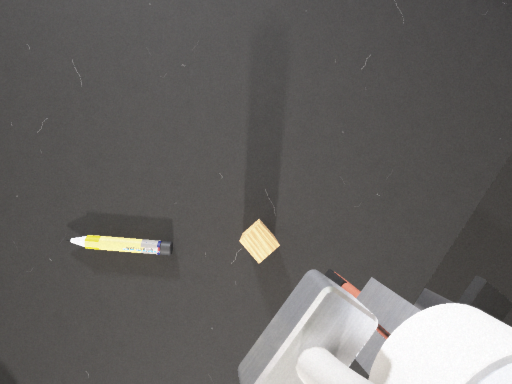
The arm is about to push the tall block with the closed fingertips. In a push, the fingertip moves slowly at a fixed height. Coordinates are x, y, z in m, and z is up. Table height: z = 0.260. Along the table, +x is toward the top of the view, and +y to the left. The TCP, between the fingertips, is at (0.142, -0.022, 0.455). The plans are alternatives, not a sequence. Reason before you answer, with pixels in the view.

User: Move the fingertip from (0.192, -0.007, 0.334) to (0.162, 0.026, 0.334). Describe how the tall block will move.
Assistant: Center of mass: (259, 238)
Path: (293, 210) to (260, 239)
The push is 0.074 m up, and the edge of the base is 0.013 m past the center of mass.
Tipping takes table friction over about 0.2, and most tables have more.
Answer: It starts to tip over.

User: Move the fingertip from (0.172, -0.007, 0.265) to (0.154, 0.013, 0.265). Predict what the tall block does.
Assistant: Center of mass: (259, 238)
Path: (287, 225) to (270, 240)
Looking along the push, its line passes 0.014 m left of the center of mass.
Pushing on the left turns it clockwise.
Answer: It slides, and turns clockwise by about 30° (seen from above).

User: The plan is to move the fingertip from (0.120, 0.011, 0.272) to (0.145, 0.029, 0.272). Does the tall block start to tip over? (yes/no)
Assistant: Center of mass: (259, 238)
Path: (273, 270) to (257, 249)
The push is 0.012 m up, and the edge of the base is 0.017 m past the center of mass.
Tipping takes table friction over about 1.4, and most tables have less.
Answer: no
